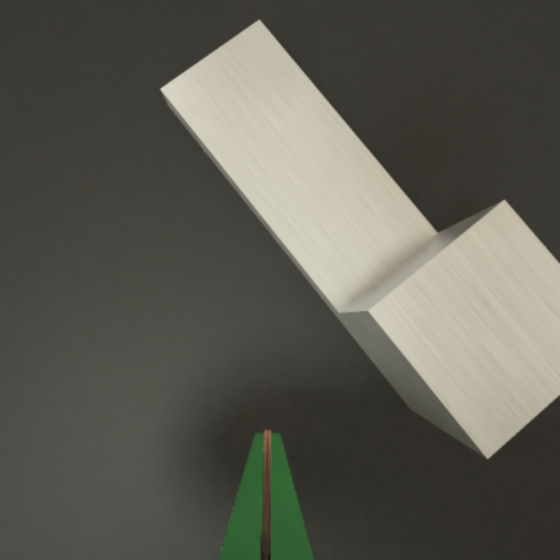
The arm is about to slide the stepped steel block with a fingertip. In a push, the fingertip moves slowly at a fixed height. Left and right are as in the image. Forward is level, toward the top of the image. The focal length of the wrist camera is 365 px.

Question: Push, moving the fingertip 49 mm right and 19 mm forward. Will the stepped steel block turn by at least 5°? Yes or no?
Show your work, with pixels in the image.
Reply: The push goes from [267, 446] to [428, 380].
In the image, it goes mostly right.
The center of mass is at [392, 264]. Projected to the push's height, it's at [396, 262].
The push's line passes below the center of mass.
Pushing right, below the center of mass, turns it counterclockwise.
Answer: Yes
